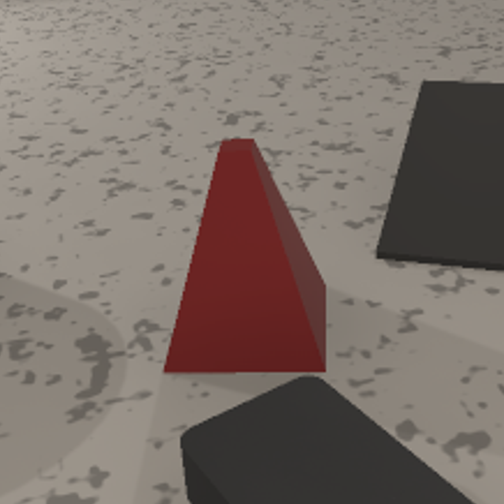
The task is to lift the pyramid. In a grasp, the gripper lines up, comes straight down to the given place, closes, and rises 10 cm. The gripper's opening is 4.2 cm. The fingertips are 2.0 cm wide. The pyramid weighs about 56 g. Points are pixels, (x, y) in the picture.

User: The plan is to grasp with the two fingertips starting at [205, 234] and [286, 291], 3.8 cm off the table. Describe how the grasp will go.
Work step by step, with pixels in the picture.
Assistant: Way in: a finger hits the pyramid at [218, 152].
Answer: A finger hits the pyramid on the way in.
